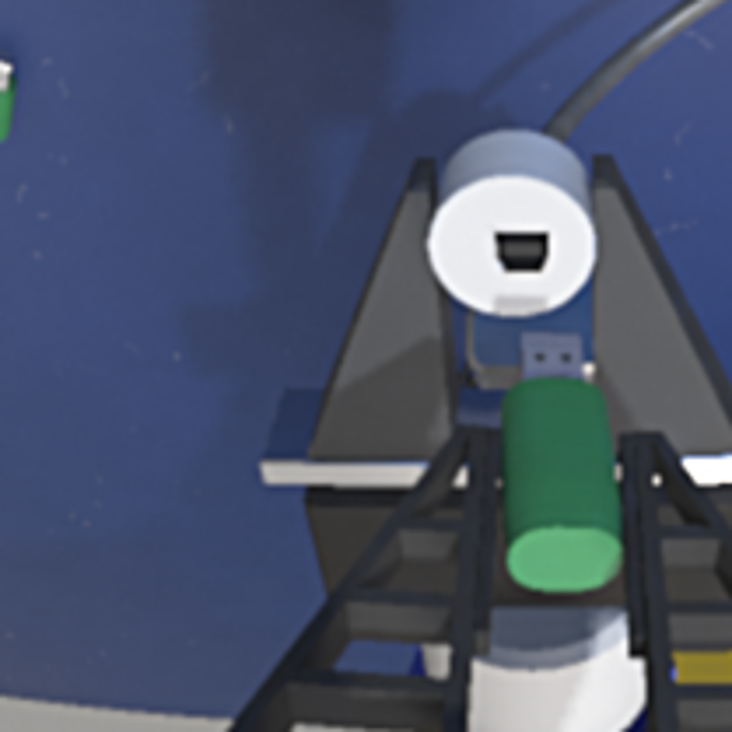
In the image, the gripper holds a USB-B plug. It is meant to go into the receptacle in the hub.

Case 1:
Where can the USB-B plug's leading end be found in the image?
[549, 353]
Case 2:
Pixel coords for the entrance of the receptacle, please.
[522, 252]
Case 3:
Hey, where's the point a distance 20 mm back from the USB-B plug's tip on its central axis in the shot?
[556, 449]
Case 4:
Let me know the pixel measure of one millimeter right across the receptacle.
6.2
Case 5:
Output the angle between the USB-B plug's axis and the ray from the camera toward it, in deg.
37.7
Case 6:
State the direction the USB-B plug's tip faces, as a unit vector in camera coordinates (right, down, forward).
[-0.07, -0.47, 0.88]
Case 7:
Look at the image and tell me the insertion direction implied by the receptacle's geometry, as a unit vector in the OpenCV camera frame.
[-0.01, -0.47, 0.88]
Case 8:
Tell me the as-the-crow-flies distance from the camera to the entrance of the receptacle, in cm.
18.7 cm
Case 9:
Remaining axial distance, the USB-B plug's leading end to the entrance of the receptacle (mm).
29 mm
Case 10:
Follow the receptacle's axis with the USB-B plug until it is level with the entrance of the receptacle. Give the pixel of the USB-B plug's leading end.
[551, 243]
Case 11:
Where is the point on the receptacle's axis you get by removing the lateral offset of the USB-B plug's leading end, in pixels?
[516, 362]
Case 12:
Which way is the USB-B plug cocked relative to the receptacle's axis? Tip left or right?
Left
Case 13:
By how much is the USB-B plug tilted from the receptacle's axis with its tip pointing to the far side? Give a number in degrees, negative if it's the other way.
0.2
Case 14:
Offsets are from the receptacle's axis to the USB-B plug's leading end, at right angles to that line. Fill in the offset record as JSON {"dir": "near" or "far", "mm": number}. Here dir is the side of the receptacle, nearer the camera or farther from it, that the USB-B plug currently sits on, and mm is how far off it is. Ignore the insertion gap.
{"dir": "near", "mm": 2}
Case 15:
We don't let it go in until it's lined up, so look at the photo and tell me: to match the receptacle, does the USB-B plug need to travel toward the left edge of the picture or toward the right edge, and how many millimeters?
Toward the left edge, 5 mm
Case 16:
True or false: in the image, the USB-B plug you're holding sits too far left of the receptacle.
False
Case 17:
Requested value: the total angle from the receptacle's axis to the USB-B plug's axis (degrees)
3.2
